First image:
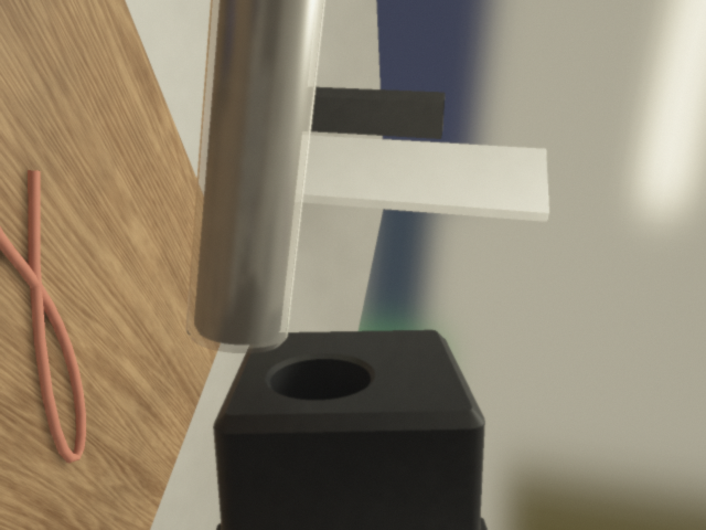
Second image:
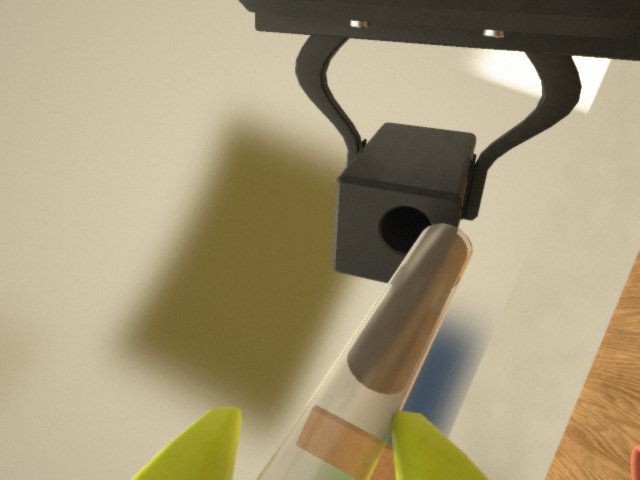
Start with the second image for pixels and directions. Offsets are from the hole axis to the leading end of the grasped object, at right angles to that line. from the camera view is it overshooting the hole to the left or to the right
to the right
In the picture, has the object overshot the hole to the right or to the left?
It has overshot to the right.
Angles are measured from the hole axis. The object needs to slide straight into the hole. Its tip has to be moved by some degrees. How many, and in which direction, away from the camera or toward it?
4 degrees, away from the camera.
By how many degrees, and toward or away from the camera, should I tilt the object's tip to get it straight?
4 degrees, away from the camera.
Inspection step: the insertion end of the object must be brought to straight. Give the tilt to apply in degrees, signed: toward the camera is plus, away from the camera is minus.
-4°
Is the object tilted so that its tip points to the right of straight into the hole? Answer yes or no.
yes
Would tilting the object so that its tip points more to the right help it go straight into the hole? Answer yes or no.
no
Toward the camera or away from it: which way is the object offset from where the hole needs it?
Toward
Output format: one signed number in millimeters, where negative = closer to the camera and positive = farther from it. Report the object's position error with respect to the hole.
-3.4
